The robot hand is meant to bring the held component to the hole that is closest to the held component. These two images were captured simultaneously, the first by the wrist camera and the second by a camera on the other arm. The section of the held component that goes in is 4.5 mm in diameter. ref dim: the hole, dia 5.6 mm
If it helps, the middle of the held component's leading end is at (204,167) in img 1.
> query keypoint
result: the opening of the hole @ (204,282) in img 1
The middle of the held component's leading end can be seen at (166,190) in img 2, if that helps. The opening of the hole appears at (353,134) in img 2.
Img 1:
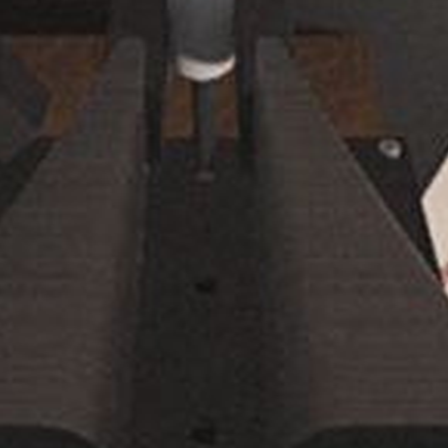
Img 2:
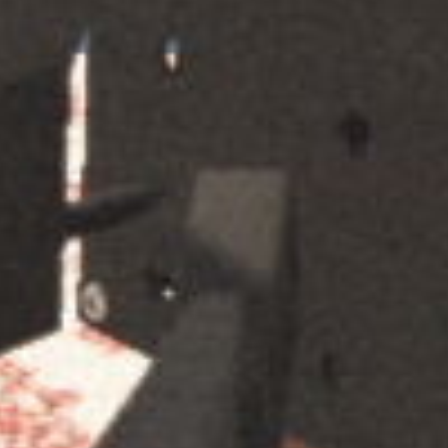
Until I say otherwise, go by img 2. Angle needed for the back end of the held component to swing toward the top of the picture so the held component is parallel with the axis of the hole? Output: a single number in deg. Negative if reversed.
-1.2

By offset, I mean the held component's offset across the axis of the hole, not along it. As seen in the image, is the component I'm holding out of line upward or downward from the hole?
upward

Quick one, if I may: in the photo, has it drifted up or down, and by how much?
Up, 1.1 mm
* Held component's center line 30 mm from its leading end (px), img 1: (201,51)
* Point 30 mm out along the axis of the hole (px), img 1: (204,178)
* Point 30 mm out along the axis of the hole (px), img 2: (190,191)
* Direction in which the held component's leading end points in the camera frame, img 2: [0.62, -0.16, 0.77]
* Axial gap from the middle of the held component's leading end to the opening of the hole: 34.0 mm
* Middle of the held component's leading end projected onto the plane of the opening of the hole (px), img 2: (354,125)
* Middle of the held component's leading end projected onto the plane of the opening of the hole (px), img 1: (204,287)
